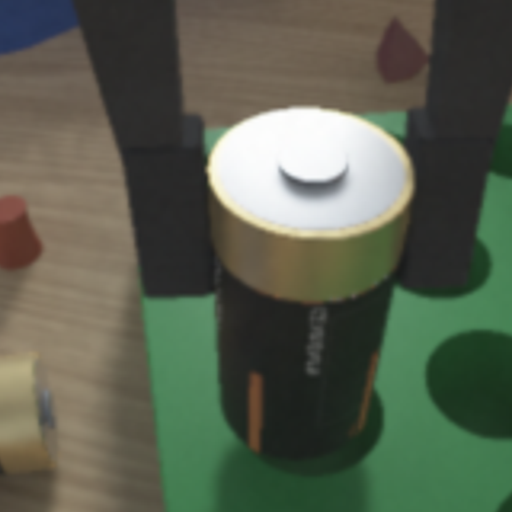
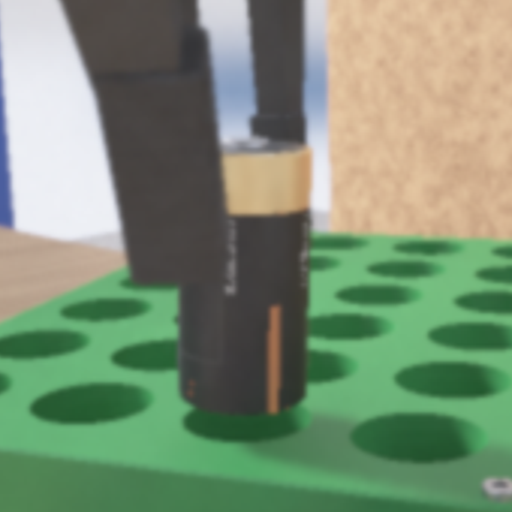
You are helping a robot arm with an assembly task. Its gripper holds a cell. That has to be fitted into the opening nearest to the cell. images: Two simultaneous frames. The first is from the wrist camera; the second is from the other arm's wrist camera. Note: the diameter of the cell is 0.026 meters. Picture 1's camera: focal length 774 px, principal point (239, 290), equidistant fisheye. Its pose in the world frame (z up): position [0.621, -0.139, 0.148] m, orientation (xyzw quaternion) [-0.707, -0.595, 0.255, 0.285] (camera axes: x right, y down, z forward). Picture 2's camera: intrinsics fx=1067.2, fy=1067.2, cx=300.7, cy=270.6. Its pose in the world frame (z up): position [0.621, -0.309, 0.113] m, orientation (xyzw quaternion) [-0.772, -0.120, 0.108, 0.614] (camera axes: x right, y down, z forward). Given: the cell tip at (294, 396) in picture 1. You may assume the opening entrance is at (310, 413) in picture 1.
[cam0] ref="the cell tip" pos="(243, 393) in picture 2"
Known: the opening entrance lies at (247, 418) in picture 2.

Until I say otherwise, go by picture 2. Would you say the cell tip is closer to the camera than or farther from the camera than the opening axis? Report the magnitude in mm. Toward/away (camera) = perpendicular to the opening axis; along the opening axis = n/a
3.3 mm closer
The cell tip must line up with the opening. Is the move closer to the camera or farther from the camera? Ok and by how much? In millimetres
3.3 mm farther
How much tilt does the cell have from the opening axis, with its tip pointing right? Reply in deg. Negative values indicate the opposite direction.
-2
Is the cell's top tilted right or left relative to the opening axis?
right
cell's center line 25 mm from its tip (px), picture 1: (302, 299)
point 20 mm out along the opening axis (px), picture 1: (316, 340)
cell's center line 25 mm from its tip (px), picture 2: (244, 273)
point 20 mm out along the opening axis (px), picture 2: (244, 325)
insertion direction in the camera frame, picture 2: [0.02, 0.97, 0.22]
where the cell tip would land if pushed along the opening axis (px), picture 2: (244, 424)
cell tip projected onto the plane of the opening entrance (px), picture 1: (293, 418)
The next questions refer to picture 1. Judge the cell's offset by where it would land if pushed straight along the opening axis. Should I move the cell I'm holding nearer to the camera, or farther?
I should move it farther.
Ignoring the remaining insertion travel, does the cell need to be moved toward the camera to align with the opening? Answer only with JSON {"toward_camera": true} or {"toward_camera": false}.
{"toward_camera": false}
